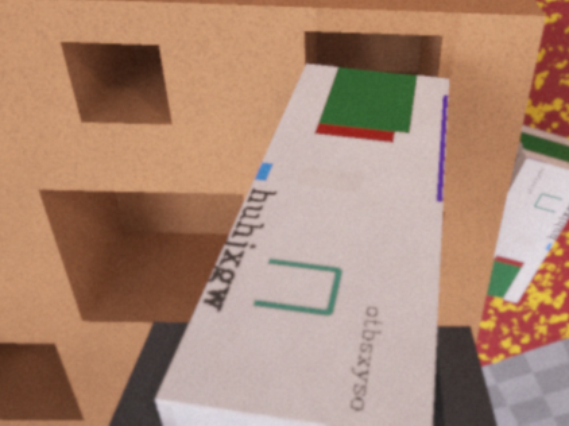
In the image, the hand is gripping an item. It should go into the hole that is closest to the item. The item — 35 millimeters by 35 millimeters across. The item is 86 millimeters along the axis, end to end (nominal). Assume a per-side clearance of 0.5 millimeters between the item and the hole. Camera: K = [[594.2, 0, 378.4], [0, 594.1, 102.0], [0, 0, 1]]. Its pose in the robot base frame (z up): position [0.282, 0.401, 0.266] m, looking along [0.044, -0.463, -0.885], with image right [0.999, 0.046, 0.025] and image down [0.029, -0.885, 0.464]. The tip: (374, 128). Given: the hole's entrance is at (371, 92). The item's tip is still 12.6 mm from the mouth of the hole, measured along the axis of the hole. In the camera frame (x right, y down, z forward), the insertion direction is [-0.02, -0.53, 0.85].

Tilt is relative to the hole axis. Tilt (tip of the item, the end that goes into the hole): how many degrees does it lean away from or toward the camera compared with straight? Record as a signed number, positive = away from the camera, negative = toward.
-1.5°
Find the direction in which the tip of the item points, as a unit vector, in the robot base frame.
[0.14, 0.11, -0.98]
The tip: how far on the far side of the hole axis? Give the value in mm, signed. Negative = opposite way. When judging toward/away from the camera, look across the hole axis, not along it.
+3.3
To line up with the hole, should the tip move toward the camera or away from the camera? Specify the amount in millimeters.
Toward, 3.3 mm
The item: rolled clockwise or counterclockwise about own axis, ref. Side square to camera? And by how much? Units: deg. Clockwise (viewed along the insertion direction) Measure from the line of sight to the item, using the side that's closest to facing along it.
Counterclockwise, 7.6 degrees
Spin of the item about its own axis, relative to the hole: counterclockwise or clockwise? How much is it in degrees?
0.0 degrees
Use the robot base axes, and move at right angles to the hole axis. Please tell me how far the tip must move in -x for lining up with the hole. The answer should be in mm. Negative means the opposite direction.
+0.8
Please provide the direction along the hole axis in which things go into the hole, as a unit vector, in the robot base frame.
[0.00, 0.08, -1.00]
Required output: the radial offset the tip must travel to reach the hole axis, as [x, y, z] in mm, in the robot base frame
[-0.8, 3.2, 0.3]
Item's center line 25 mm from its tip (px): (359, 194)
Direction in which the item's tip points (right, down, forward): [0.12, -0.55, 0.83]
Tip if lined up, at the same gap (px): (371, 118)
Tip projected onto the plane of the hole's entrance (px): (373, 102)
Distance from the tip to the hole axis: 3.4 mm
